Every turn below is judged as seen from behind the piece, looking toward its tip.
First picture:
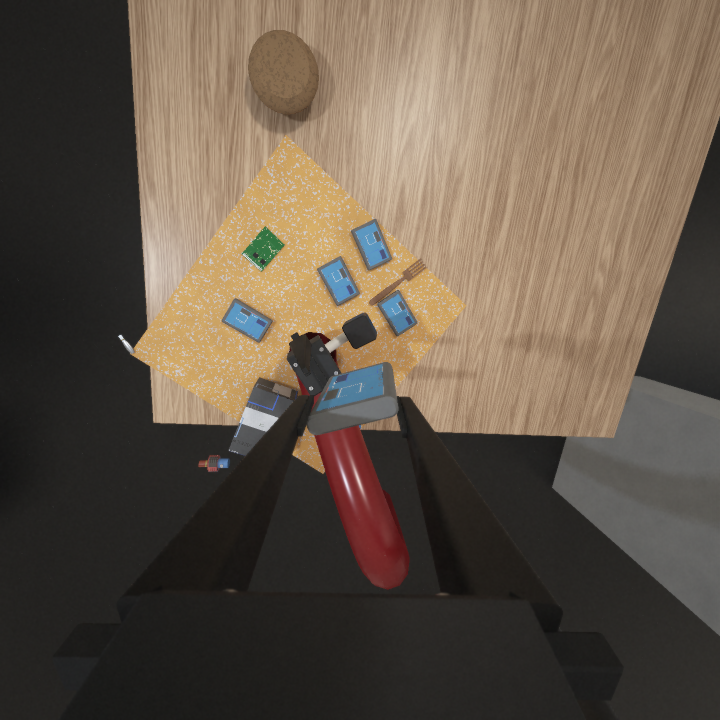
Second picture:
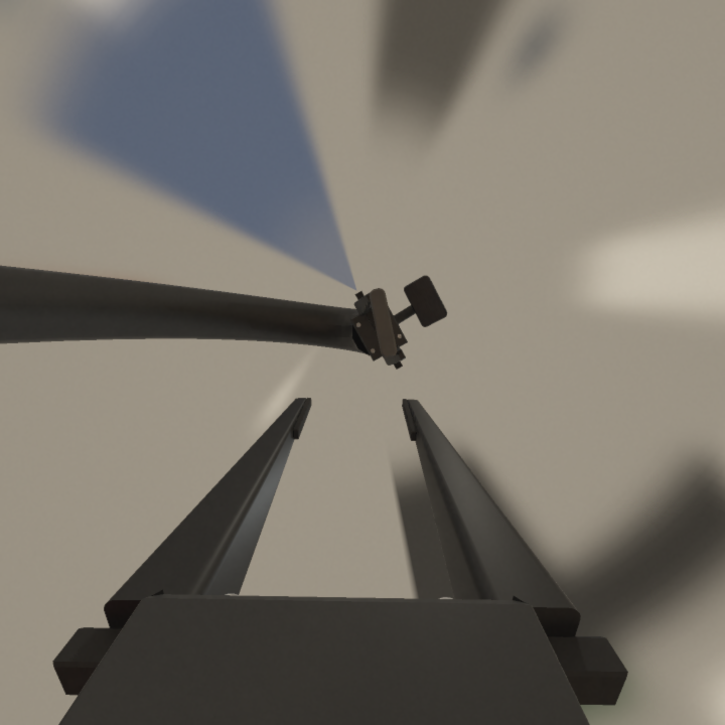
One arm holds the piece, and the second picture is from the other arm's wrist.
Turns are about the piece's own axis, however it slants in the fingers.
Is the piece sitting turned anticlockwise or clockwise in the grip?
anticlockwise
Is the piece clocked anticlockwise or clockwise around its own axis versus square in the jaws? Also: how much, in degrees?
anticlockwise, 17 degrees
